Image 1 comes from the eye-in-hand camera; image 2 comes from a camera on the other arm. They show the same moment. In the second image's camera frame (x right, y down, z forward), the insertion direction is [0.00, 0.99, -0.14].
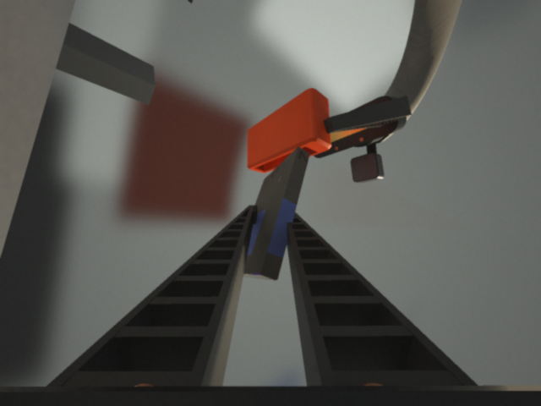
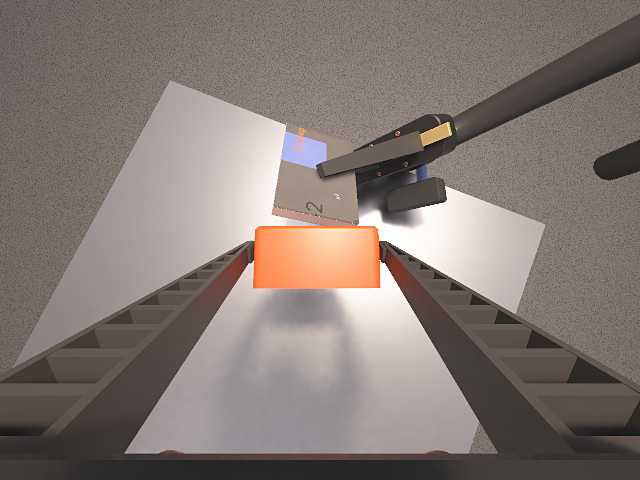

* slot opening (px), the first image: (281, 161)
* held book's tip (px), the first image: (283, 167)
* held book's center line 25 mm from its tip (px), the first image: (276, 192)
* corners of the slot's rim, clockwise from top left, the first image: (252, 169), (305, 147), (316, 152), (263, 172)
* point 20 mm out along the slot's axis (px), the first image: (281, 184)
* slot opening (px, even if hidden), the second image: (311, 228)
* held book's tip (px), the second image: (316, 219)
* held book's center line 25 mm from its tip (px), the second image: (317, 192)
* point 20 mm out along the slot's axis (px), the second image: (311, 200)
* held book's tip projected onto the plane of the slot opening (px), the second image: (316, 228)
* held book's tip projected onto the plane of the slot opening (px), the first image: (283, 160)
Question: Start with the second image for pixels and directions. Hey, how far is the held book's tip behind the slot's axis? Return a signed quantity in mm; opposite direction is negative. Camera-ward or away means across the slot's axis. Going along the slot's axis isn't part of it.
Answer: -0.2
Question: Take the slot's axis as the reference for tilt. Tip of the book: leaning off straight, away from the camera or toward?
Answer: Toward
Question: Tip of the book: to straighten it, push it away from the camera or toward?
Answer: Away
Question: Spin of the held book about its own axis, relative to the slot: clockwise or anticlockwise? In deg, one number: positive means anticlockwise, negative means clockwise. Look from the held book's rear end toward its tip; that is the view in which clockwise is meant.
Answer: +17
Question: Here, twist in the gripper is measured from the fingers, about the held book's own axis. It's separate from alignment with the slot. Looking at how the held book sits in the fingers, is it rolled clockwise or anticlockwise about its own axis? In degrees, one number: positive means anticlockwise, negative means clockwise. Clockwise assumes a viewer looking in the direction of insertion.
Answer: -27
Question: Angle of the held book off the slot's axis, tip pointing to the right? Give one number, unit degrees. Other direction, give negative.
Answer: -2
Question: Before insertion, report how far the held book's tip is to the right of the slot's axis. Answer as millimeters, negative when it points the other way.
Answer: +3.0
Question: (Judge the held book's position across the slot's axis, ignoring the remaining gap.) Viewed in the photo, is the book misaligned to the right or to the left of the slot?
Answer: Right
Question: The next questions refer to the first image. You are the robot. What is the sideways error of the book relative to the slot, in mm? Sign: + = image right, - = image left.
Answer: +2.2 mm
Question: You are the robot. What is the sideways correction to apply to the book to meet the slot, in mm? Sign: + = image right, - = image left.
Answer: -2.2 mm
